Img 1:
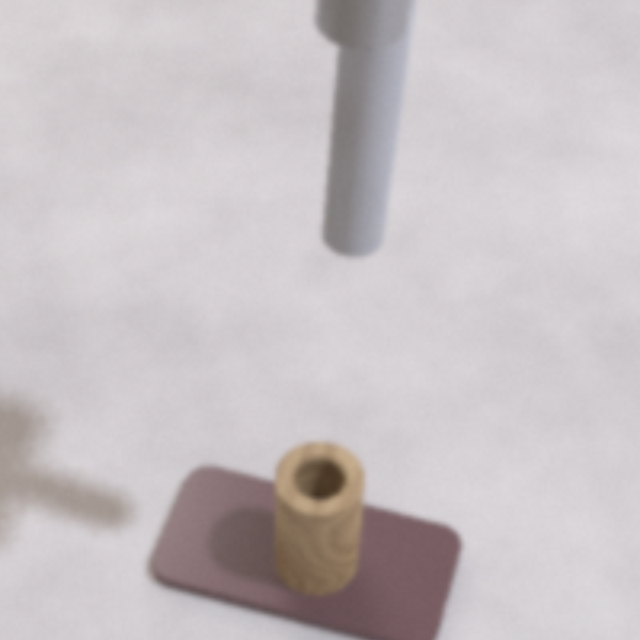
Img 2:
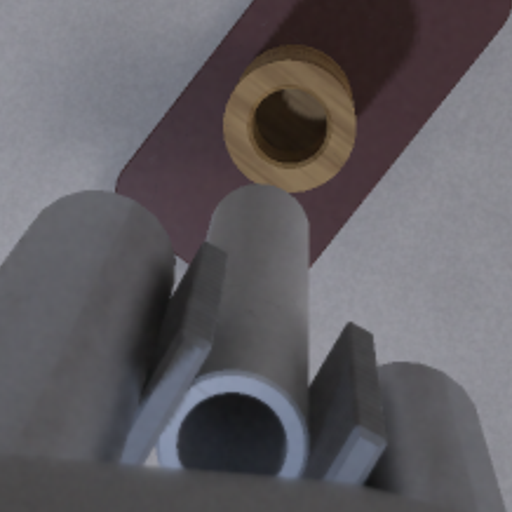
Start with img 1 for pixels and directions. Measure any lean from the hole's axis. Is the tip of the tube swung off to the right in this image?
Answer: No.
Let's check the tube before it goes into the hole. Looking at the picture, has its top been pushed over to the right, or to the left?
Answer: Right
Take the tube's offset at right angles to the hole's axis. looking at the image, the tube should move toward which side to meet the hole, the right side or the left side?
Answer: the left side
